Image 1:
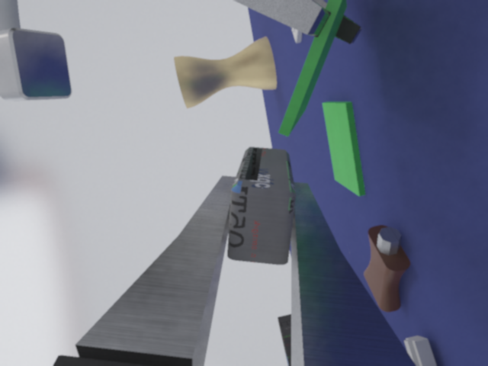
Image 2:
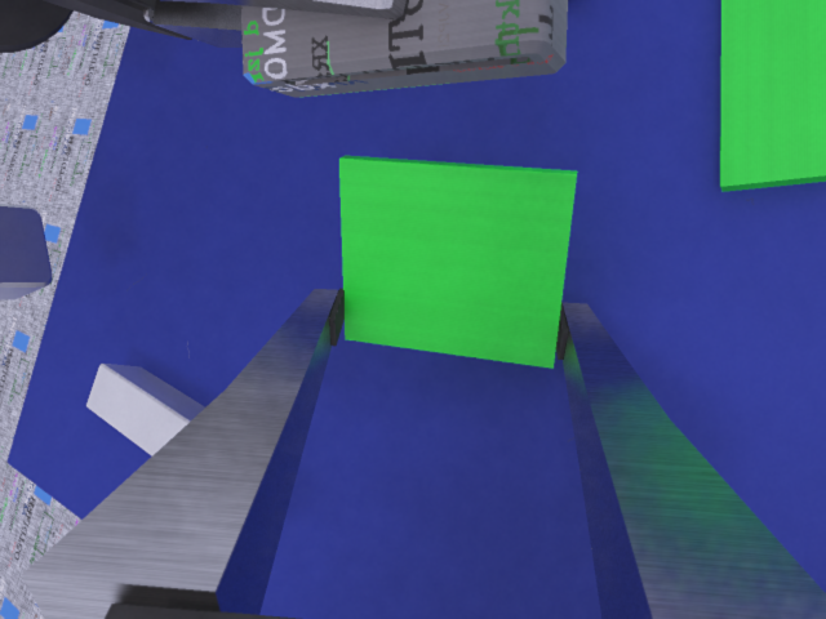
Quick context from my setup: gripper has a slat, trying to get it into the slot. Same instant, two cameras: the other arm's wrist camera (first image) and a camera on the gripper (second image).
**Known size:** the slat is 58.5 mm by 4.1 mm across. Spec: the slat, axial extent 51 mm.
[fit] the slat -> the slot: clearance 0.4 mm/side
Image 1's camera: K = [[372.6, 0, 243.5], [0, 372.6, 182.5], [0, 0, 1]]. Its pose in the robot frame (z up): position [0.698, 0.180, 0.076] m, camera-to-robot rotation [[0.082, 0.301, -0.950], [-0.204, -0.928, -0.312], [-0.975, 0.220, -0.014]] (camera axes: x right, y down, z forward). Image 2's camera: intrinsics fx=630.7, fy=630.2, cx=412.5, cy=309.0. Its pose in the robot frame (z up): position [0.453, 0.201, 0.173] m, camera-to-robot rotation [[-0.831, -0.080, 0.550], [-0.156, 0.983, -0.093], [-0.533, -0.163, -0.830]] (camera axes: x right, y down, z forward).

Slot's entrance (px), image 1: (255, 161)
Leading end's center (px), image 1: (293, 119)
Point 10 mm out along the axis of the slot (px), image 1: (256, 139)
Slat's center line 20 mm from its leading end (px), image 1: (310, 76)
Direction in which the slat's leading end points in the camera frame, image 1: [-0.31, 0.85, 0.42]
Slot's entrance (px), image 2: (399, 72)
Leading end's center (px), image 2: (454, 164)
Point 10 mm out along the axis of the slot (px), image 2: (399, 119)
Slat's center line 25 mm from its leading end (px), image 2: (450, 260)
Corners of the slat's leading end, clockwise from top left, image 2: (339, 158), (344, 155), (577, 170), (576, 174)
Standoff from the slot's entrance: 18.9 mm
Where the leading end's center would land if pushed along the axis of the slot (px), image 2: (455, 84)
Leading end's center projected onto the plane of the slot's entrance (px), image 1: (289, 160)
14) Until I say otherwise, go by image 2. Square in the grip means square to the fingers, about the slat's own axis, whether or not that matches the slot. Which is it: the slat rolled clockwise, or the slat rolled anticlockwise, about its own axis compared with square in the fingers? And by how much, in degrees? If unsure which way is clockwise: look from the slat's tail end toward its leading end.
11 degrees anticlockwise
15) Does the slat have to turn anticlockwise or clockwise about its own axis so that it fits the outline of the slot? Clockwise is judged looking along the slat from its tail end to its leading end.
Anticlockwise
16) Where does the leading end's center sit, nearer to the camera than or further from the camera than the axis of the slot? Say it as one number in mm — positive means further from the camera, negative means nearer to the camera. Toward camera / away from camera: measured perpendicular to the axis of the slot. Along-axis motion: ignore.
11.5
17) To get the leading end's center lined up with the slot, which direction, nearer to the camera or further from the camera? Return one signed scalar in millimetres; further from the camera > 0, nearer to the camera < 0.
-11.5
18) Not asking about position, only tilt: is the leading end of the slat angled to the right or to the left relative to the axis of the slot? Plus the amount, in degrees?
1 degree right
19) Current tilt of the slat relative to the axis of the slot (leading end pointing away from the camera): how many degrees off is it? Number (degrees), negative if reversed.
-16
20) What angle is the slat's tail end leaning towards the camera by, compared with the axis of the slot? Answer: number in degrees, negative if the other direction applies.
-16
